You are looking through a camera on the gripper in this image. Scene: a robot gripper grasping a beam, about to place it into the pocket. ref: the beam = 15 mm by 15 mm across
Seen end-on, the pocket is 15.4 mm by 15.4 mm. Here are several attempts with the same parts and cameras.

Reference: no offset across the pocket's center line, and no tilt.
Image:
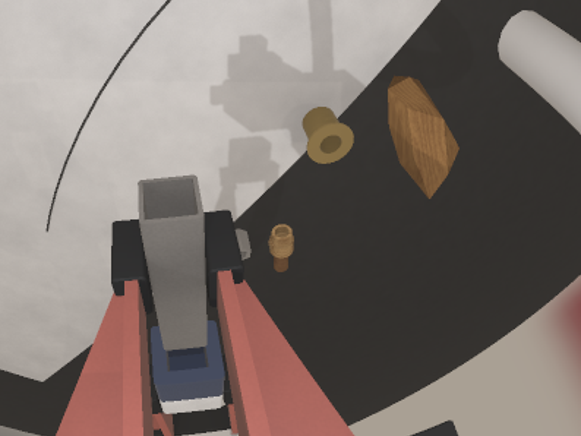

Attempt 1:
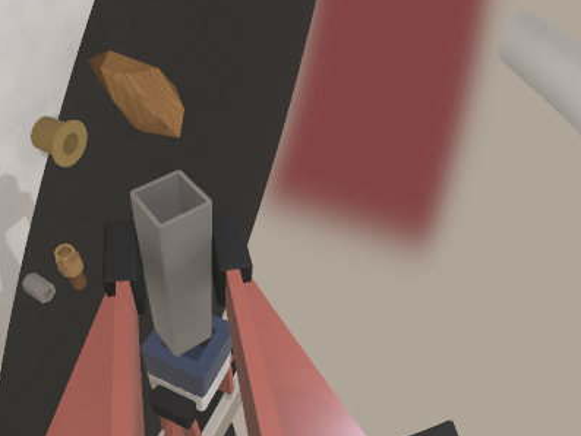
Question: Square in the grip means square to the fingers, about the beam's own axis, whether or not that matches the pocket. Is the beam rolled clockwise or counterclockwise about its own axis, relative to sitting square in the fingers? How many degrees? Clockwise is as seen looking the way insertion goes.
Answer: Counterclockwise, 27°

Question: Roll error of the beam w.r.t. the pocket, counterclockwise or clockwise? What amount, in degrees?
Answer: Clockwise, 28°

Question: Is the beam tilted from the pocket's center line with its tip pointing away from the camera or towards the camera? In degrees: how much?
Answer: Away, 1°

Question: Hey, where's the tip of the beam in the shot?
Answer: [182, 331]

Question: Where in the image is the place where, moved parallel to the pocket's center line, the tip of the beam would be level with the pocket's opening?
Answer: [183, 344]

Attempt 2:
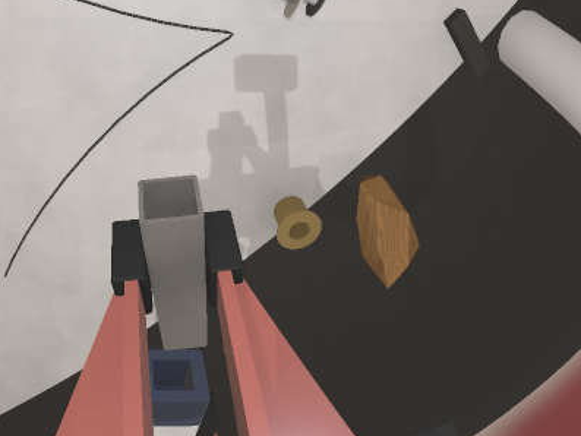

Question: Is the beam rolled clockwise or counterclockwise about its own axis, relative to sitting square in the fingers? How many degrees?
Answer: 0°

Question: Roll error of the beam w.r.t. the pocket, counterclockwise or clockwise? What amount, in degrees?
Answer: 0°

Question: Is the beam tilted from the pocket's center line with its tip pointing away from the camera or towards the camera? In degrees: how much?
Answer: Away, 15°

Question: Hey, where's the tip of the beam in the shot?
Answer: [183, 330]

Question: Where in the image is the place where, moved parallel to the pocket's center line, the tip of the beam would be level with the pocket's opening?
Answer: [173, 374]

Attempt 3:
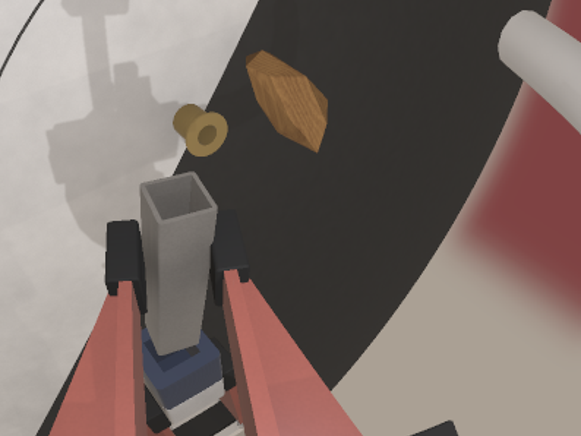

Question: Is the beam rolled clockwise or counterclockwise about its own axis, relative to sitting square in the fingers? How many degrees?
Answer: Counterclockwise, 17°

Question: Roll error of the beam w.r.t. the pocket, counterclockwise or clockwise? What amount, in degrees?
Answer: Clockwise, 10°

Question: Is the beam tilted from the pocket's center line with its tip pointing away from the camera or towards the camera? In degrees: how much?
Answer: Away, 4°

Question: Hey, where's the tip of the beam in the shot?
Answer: [171, 332]

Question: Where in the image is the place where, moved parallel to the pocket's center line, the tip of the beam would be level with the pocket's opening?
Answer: [175, 345]

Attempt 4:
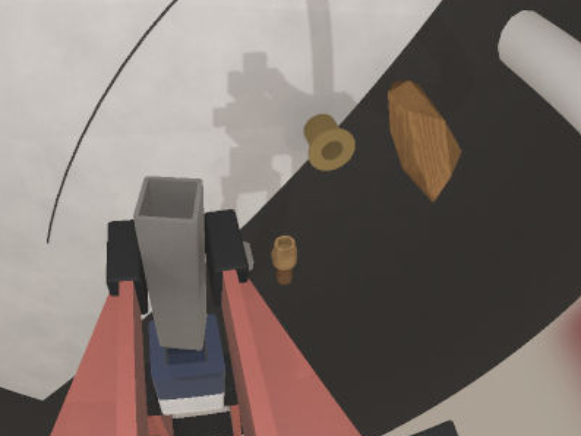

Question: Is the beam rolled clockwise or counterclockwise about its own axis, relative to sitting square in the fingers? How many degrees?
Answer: Clockwise, 13°

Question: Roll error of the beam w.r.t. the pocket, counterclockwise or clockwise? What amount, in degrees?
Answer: Clockwise, 13°

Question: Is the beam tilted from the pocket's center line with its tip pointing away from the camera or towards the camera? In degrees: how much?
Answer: Away, 3°

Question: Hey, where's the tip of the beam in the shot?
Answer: [183, 330]

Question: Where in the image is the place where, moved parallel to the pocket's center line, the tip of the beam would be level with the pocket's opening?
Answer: [185, 345]
